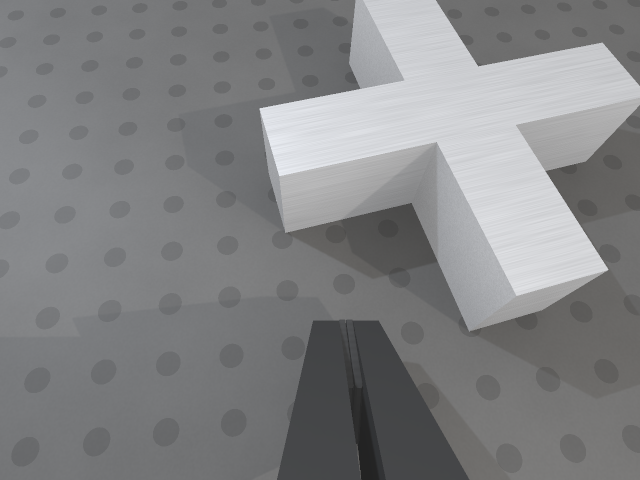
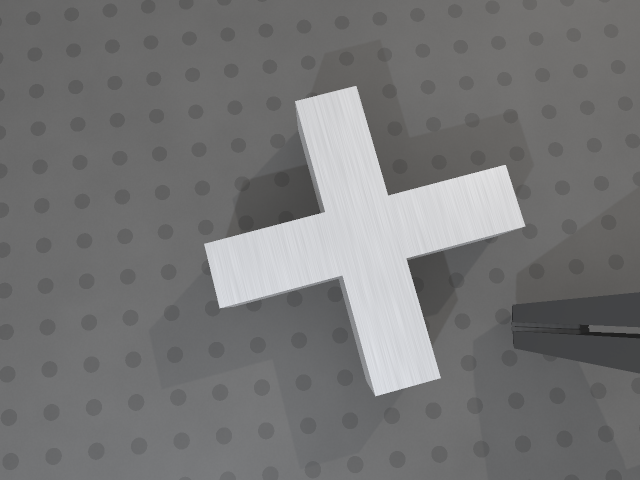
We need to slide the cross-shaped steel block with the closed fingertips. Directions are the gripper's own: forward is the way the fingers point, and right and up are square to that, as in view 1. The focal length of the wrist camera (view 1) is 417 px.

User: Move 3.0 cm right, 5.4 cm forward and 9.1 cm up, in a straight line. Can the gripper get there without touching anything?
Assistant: No

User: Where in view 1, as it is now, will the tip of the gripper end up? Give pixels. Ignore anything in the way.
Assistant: [435, 6]

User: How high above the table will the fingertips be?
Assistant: 4.4 cm

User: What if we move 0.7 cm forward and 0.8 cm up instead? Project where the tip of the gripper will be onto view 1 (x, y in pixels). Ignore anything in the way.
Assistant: [343, 308]

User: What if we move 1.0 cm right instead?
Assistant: [379, 345]

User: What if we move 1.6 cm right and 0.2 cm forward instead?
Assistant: [399, 341]

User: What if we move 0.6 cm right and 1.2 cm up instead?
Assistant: [368, 309]
